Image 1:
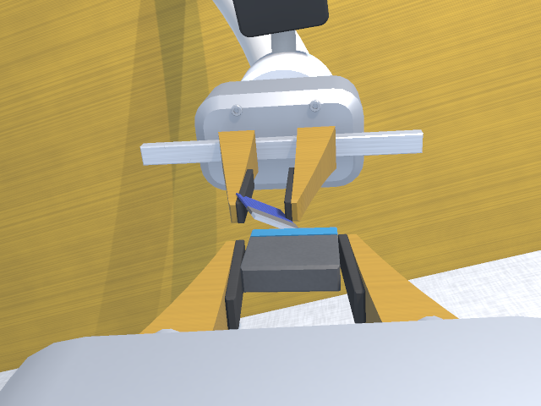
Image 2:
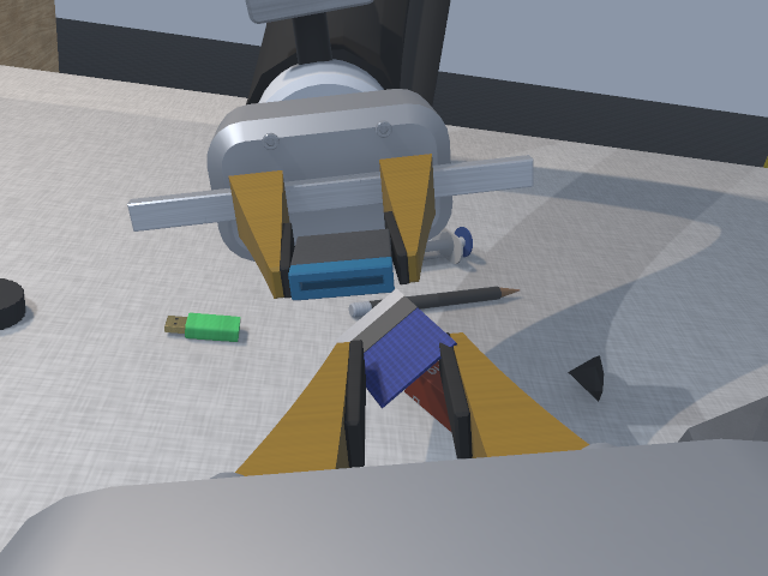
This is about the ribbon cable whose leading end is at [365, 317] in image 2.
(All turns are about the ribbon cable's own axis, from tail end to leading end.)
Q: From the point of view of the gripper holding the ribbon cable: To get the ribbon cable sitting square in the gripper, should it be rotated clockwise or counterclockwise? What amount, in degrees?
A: Clockwise, 29°
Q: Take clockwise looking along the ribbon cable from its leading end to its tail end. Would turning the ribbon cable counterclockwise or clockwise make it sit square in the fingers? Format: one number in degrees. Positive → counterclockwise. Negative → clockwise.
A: 29
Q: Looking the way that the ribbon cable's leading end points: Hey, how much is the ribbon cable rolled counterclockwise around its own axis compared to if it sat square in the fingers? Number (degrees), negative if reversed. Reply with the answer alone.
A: 29
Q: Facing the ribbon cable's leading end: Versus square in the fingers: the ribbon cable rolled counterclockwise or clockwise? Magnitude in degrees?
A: Clockwise, 29°
